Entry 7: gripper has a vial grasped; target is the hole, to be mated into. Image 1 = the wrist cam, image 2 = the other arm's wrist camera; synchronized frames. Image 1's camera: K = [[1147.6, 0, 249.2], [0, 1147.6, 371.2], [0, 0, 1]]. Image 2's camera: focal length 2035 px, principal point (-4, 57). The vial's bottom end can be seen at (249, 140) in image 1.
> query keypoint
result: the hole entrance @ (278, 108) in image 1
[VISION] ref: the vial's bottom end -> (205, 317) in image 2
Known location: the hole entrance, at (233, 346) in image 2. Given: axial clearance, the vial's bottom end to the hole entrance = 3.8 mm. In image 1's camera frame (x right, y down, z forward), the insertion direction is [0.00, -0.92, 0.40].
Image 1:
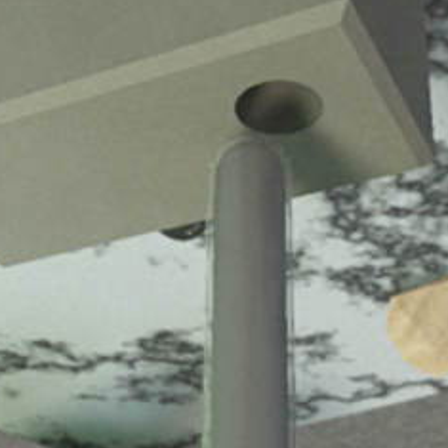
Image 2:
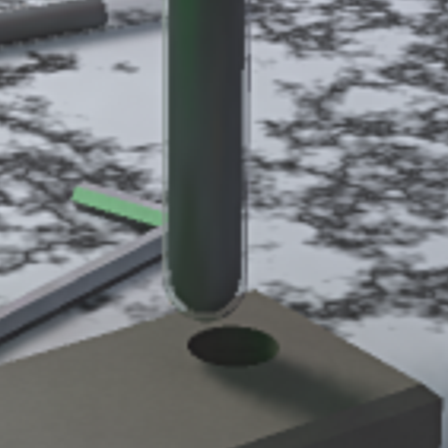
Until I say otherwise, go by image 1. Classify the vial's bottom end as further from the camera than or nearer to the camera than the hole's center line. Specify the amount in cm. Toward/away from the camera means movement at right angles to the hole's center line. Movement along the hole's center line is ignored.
0.0 cm
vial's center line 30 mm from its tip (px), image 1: (249, 404)
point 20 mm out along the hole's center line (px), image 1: (280, 274)
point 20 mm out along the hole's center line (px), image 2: (235, 166)
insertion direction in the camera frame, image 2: [0.03, 0.95, 0.31]
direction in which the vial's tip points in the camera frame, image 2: [0.03, 0.95, 0.31]
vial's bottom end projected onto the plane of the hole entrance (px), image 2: (204, 350)
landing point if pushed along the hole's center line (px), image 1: (249, 110)
